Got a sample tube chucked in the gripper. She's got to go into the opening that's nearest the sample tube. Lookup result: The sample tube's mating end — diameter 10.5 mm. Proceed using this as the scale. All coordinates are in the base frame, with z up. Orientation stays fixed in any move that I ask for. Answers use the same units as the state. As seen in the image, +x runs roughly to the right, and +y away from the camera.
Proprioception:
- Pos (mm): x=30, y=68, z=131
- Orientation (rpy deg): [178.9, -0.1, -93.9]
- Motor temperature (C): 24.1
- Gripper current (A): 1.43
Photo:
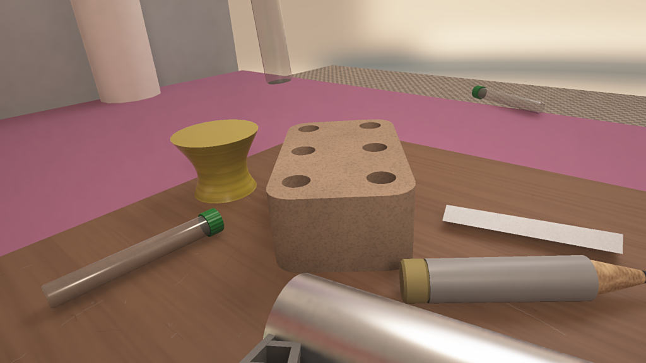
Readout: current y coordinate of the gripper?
68
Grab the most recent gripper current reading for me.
1.43 A
